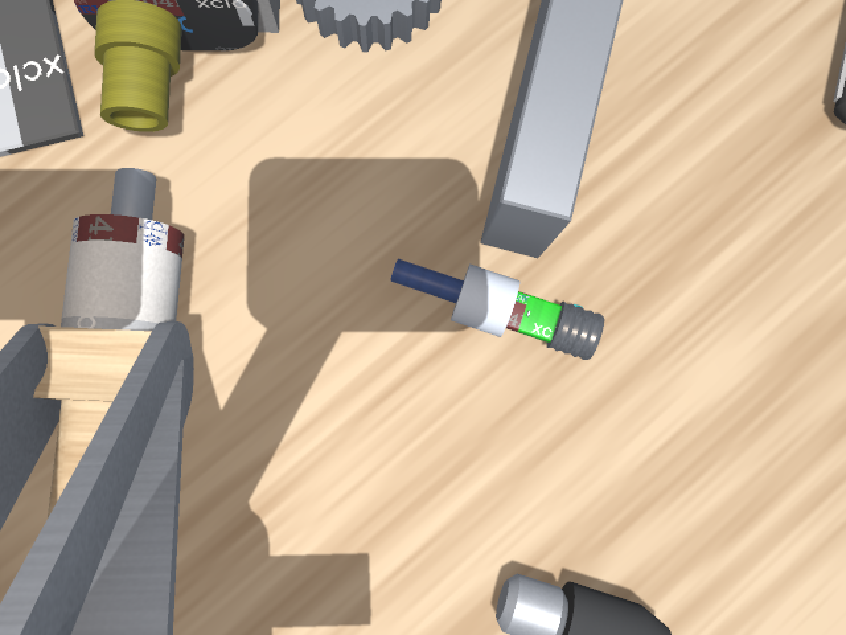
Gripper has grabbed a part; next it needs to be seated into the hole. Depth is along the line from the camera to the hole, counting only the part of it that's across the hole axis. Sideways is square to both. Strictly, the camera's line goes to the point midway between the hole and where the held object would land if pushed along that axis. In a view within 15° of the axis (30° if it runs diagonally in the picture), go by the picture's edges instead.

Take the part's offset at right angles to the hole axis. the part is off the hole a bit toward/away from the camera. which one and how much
away, 2 mm
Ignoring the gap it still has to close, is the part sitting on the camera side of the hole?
No
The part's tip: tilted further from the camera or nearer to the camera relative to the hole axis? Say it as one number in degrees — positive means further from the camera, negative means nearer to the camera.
+0.5
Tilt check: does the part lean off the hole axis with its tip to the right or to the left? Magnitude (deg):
right, 2.7 deg
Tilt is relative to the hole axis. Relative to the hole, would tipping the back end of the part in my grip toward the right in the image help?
Yes
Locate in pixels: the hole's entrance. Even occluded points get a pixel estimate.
(134, 119)
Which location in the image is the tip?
(136, 174)
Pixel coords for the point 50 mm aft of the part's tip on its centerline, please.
(112, 391)
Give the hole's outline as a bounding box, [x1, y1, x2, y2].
[110, 110, 157, 128]
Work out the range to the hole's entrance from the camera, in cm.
18.9 cm
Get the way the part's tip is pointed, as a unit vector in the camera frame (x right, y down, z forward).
[0.04, -0.99, 0.16]
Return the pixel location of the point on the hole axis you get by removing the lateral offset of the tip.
(131, 171)
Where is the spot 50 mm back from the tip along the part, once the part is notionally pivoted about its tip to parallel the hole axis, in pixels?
(124, 391)
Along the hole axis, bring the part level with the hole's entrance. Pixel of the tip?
(139, 122)
